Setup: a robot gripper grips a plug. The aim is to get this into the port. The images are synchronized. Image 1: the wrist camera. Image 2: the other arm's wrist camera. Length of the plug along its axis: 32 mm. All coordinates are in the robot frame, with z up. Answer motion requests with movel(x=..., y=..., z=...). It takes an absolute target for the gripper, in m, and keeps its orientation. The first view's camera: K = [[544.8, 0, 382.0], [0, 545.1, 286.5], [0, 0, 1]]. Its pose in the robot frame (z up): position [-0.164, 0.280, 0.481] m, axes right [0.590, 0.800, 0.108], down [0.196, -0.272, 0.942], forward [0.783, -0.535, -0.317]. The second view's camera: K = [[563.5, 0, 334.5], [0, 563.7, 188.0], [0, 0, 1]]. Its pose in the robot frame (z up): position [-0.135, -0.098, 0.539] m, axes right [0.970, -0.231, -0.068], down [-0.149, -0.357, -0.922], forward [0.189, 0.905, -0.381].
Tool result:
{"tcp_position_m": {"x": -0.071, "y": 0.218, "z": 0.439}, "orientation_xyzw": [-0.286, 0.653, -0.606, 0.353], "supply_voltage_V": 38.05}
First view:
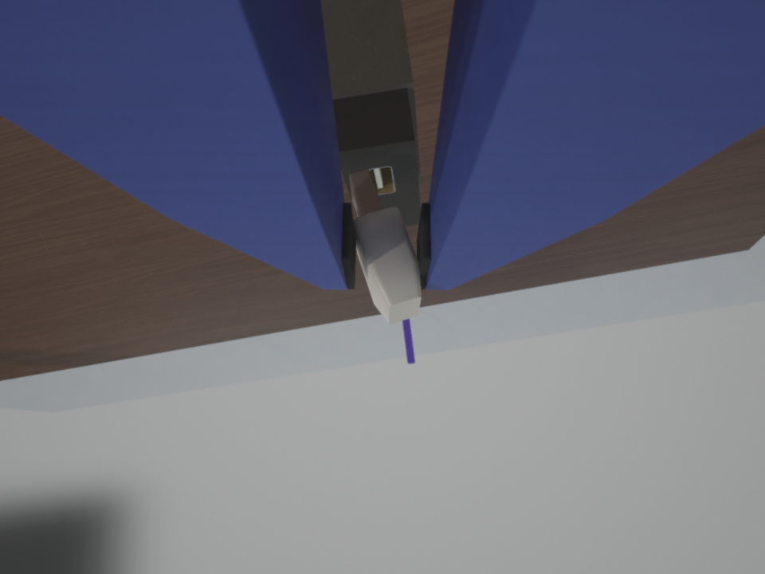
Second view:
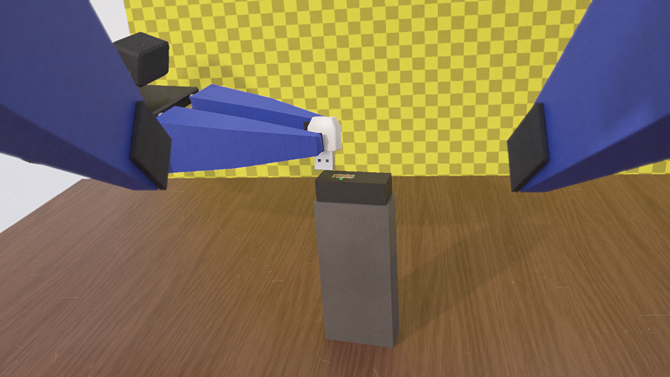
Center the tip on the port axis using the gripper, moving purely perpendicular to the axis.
movel(x=-0.060, y=0.217, z=0.439)
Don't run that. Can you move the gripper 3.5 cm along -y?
movel(x=-0.071, y=0.183, z=0.439)
